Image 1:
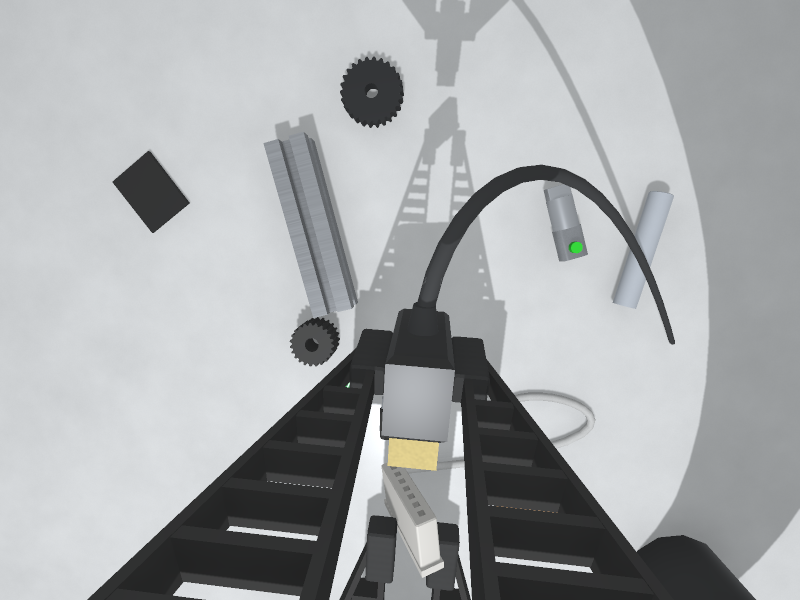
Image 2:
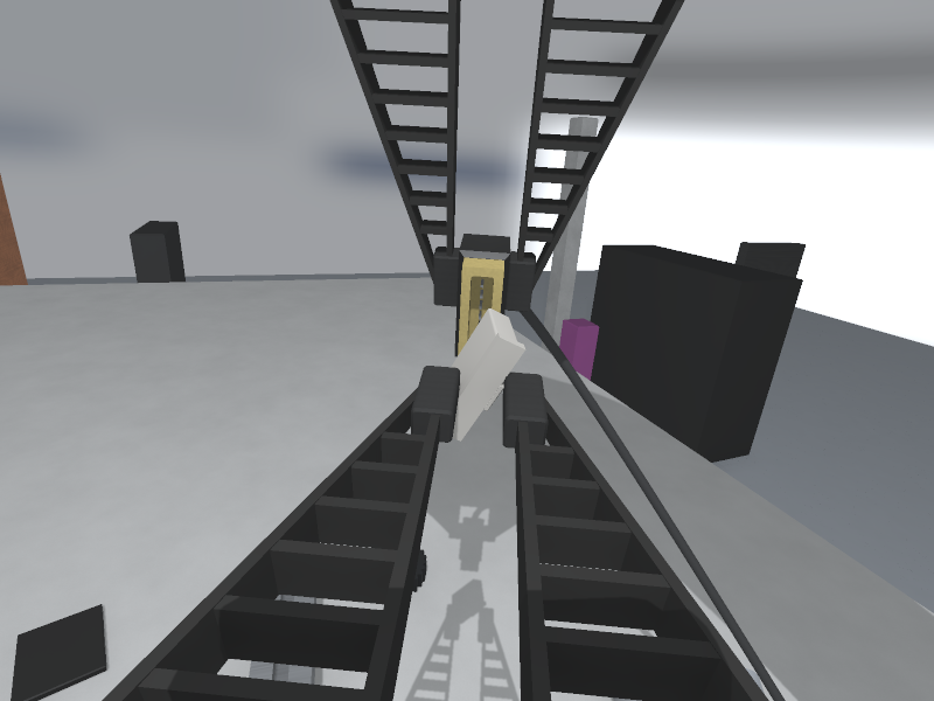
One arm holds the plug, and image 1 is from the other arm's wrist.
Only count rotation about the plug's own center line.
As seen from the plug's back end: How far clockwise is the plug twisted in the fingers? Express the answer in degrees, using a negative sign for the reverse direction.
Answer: 27

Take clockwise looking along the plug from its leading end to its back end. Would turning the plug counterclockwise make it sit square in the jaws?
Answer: No

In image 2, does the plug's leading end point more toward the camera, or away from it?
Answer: Away
